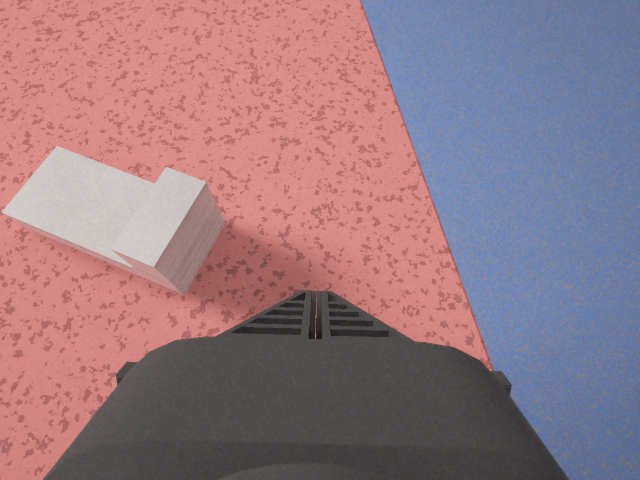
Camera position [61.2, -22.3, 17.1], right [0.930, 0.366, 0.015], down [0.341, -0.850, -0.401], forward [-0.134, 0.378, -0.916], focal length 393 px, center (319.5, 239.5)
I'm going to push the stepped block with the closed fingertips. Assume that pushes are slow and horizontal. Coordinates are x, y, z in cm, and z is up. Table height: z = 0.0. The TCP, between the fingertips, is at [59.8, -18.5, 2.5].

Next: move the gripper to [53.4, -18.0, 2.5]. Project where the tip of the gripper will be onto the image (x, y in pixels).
[176, 227]

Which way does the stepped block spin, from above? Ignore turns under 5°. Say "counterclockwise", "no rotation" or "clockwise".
no rotation
